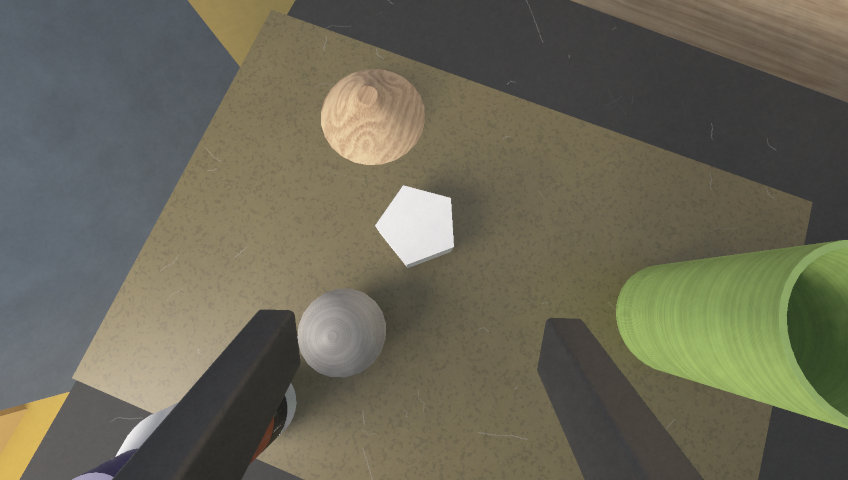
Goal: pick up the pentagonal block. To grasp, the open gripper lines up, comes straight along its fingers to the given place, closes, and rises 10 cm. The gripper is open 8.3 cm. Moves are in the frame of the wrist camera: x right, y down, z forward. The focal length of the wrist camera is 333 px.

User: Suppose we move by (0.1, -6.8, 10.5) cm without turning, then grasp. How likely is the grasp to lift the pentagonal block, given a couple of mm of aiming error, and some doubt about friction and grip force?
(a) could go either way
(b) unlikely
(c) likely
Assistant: a

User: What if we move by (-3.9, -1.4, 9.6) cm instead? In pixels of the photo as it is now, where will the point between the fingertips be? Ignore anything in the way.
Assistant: (360, 272)

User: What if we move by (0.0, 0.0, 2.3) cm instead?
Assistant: (420, 323)

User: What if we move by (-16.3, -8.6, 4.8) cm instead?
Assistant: (90, 134)

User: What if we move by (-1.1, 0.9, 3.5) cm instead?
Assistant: (395, 335)
